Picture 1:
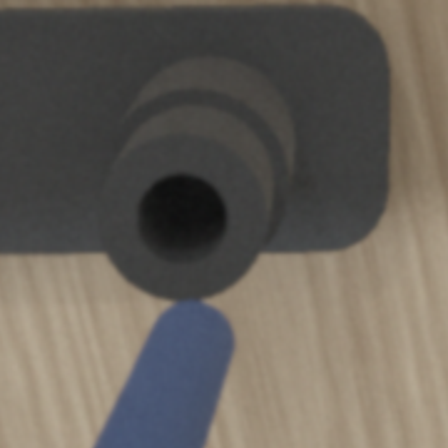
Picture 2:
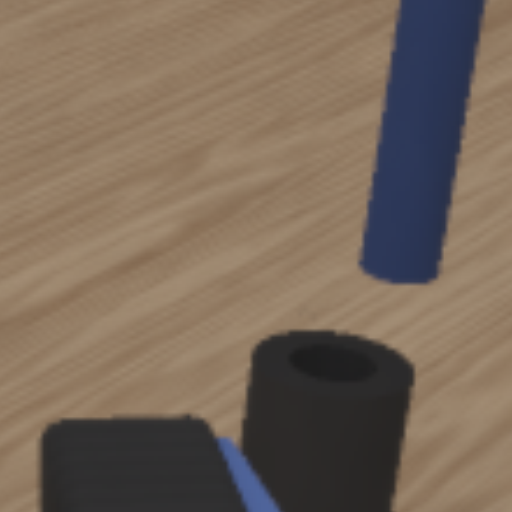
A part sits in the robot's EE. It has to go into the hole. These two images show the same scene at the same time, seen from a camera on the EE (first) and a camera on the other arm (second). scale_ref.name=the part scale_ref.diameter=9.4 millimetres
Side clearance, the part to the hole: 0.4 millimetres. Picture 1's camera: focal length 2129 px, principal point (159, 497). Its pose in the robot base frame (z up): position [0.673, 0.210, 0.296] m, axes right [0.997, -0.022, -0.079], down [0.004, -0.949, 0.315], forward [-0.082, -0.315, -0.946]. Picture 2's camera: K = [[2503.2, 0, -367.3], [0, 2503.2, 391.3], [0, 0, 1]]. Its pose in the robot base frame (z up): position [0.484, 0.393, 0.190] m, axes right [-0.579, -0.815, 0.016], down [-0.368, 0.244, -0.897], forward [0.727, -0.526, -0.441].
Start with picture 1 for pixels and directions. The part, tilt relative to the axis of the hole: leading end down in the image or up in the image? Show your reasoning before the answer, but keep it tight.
Leading end at (192, 342)
30 mm back along its center line: (165, 410)
If it were straight, that would be at (172, 419)
The difference has a component of 8.7 px up in the image
At about 10.03 px/mm, that's 8.7 / 10.03 = 0.9 mm
Its rear end leans asin(0.9 / 30) = 2° that way, so its leading end points down in the image
=> down
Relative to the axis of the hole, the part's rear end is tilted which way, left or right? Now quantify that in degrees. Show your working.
Leading end at (192, 342)
30 mm back along its center line: (165, 410)
If it were straight, that would be at (172, 419)
The difference has a component of 6.7 px left
At about 10.41 px/mm, that's 6.7 / 10.41 = 0.6 mm
Its rear end leans asin(0.6 / 30) = 1° that way, so its leading end points right
=> 1° left
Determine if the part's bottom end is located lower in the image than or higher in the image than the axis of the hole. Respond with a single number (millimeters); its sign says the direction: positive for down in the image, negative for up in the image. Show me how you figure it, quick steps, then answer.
Leading end at (192, 342), hole at (182, 219)
Gap along the axis ≈ 9.1 mm
Pushed straight in, it lands at (197, 322)
Its miss has a component of 103.6 px down in the image
Scale that way ≈ 8.74 px/mm
Offset = 103.6 / 8.74 = 11.9 mm
=> +11.9
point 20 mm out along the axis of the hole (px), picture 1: (168, 256)
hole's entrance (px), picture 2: (333, 363)
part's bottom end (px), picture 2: (398, 268)
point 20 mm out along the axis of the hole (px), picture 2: (356, 208)
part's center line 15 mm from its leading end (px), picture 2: (417, 154)
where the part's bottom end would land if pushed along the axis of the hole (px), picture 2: (387, 335)
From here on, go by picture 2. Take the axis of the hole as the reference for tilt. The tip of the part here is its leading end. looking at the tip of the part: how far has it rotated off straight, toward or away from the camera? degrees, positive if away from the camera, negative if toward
+2°
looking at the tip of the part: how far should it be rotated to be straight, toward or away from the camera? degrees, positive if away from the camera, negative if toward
-2°
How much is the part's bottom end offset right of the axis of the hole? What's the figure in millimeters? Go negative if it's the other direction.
+5.8
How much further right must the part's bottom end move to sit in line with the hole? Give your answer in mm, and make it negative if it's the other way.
-5.8
